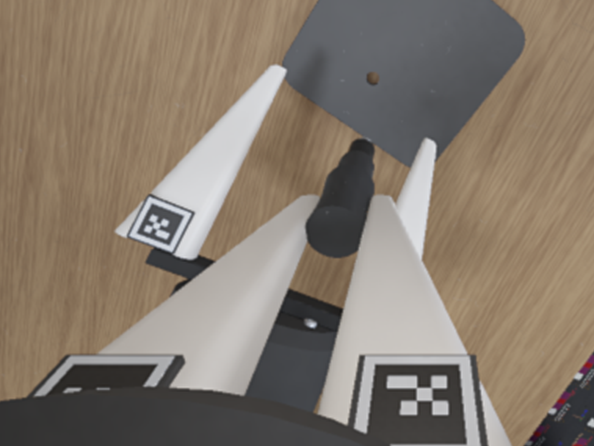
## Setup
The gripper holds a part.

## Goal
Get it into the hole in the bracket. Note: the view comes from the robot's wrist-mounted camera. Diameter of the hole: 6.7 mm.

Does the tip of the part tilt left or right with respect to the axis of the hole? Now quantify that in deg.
0 degrees
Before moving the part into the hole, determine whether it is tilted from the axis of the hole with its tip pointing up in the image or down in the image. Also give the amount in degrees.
2 degrees up
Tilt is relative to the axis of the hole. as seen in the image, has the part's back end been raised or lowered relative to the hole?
it's been lowered.
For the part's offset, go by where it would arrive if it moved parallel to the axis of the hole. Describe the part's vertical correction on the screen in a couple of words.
Move it up
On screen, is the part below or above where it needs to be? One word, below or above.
below
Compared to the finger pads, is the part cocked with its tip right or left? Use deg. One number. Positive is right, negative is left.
0
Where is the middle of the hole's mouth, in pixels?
x=372, y=78
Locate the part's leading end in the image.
x=364, y=144
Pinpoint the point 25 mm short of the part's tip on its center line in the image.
x=355, y=170
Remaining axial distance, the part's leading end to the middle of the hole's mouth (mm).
Unclear from nearly end-on: about 60 to 84 mm. A look from the side would settle it.
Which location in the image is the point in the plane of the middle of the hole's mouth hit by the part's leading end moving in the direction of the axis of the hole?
x=377, y=106
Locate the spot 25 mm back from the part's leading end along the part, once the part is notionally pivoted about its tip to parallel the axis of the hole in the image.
x=355, y=167
